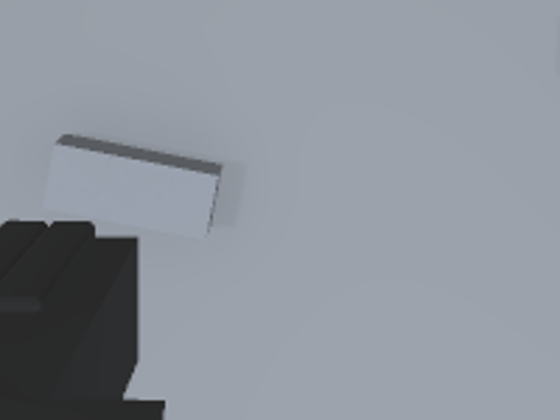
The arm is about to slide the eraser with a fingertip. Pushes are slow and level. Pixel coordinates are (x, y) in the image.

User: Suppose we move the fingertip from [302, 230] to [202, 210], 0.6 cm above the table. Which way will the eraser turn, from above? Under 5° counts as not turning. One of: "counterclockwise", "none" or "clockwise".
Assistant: none
